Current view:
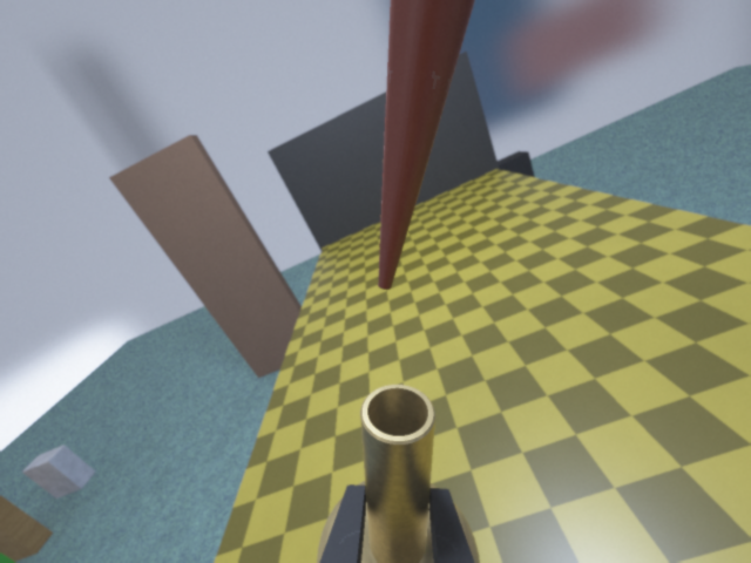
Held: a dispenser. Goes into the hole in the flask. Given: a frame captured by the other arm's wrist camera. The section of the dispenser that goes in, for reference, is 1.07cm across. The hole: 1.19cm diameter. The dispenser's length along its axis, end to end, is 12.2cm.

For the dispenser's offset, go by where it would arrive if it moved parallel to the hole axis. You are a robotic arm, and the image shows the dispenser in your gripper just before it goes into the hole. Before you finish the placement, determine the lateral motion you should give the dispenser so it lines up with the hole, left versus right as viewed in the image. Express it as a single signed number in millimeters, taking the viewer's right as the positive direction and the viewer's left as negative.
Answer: +2.0 mm
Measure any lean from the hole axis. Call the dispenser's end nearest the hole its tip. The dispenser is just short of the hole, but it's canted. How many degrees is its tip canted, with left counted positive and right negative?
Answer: +9.2°
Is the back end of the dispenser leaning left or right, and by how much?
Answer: Right, 9.2°
